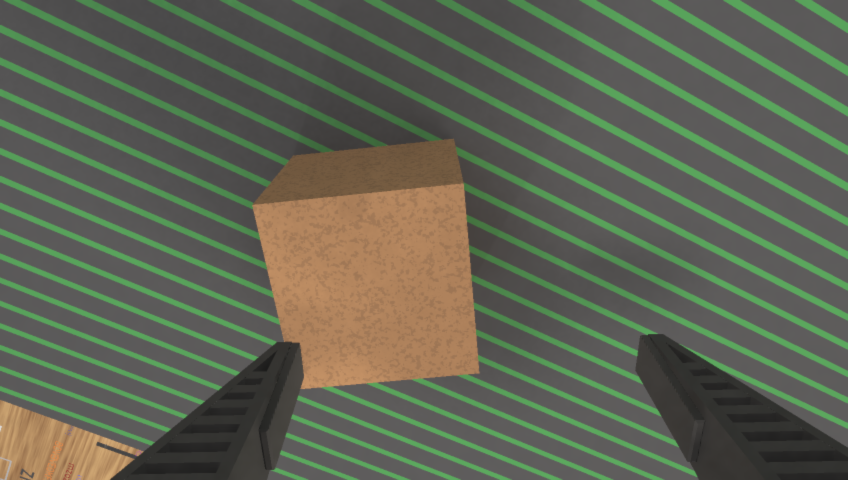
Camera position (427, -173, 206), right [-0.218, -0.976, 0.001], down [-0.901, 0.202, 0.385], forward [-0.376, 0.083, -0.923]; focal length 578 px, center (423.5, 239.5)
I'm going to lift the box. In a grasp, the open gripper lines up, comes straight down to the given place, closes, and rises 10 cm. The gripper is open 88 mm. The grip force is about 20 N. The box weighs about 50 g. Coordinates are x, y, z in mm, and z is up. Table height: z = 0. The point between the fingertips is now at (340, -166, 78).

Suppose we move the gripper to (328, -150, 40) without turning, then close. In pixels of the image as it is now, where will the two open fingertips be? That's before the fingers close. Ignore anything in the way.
(286, 332) and (550, 327)

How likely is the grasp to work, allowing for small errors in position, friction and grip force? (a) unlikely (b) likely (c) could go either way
b
